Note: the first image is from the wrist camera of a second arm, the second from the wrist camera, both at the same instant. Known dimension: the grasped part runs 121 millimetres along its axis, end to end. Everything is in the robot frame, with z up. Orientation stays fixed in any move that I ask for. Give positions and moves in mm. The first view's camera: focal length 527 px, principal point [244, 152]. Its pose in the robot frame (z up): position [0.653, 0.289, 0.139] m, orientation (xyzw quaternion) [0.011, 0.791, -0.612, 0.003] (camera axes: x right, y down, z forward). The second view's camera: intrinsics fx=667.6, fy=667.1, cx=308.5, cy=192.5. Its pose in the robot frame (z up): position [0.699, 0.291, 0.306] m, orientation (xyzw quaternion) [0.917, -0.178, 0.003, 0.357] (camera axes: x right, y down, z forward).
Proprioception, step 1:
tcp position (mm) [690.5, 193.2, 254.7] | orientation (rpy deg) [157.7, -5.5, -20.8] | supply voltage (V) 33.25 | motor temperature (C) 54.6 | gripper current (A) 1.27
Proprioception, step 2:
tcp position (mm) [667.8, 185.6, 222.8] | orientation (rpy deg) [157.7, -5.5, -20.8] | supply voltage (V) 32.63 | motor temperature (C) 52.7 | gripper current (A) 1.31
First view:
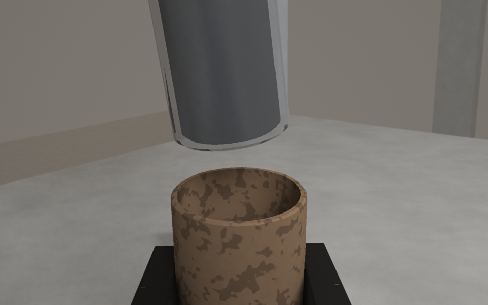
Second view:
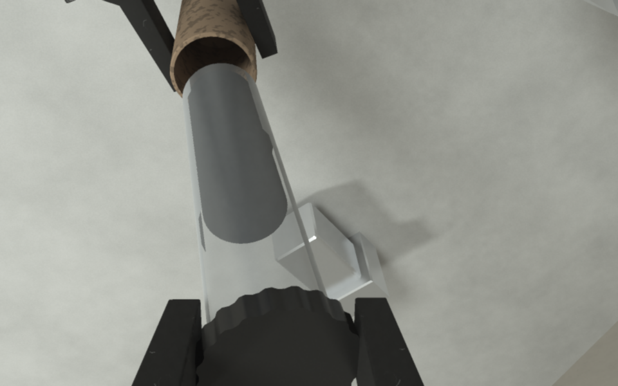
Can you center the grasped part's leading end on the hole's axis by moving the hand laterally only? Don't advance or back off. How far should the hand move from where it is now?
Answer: [-1.3, 3.4, -0.4]
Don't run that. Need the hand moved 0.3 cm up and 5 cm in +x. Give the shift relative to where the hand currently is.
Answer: [50.0, 0.0, 3.0]
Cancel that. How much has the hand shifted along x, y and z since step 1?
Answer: [-22.7, -7.6, -31.9]
